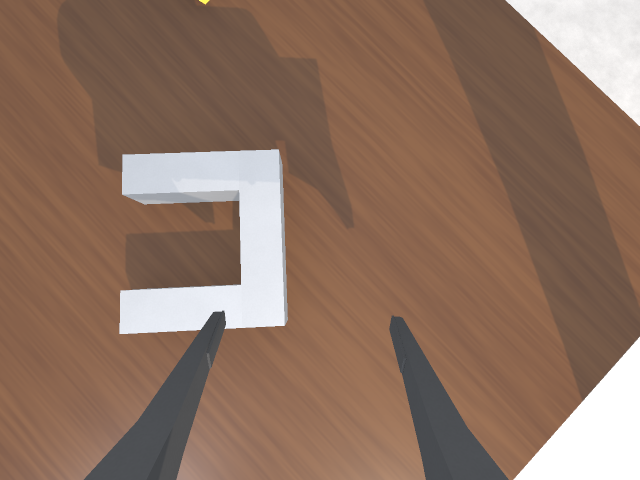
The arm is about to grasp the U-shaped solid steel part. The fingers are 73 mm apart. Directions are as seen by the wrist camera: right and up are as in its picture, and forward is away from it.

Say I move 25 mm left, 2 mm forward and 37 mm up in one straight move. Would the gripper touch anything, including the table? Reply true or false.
false
